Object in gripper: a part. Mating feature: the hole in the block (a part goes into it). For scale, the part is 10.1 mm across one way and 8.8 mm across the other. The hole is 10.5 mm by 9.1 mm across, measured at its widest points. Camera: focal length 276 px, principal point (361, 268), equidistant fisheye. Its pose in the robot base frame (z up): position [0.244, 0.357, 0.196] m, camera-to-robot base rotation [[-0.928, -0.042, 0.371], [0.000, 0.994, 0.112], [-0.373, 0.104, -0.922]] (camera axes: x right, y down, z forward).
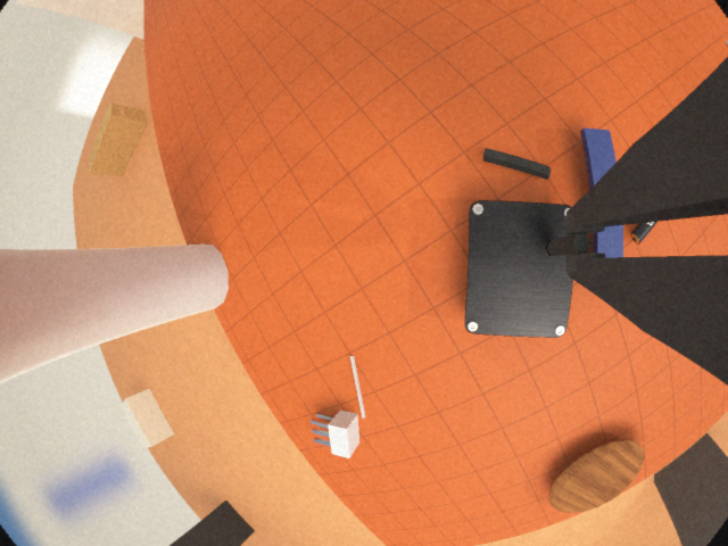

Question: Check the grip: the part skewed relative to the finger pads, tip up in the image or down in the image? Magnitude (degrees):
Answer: 0.0 degrees
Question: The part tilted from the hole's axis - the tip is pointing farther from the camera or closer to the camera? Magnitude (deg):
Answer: farther, 2.7 degrees
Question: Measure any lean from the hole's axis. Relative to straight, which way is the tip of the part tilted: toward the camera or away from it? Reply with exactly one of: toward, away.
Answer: away
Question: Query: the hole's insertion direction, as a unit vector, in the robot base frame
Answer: [0.00, 0.00, -1.00]
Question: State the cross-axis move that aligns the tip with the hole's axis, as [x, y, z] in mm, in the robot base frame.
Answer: [0.0, -0.1, 0.0]
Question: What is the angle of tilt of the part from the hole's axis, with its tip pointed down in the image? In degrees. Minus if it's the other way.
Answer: 4.8
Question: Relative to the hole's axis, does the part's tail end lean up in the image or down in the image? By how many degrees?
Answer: up, 4.8 degrees
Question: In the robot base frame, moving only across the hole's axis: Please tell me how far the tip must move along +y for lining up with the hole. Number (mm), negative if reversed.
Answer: -0.1
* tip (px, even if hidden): (554, 248)
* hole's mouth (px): (553, 248)
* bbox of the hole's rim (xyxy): [545, 240, 560, 256]
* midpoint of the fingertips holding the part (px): (570, 244)
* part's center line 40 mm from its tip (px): (576, 244)
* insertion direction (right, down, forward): [0.37, -0.10, 0.92]
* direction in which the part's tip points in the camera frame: [0.41, -0.01, 0.91]
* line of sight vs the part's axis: 16.1 degrees
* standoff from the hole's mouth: 2.6 mm
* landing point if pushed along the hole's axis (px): (553, 248)
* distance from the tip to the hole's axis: 0.1 mm
